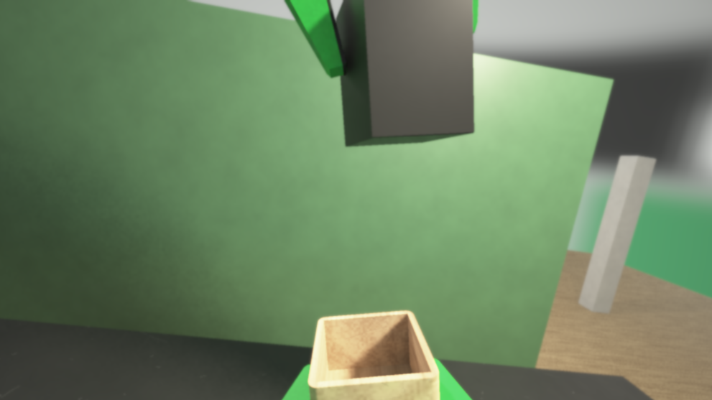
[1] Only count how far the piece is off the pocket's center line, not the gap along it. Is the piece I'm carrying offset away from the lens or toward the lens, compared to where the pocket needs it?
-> It's offset away from the lens.
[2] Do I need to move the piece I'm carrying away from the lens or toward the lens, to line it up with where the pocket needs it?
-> I need to move it toward the lens.
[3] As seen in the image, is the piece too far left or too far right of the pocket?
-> Too far right
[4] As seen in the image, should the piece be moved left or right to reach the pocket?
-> Left
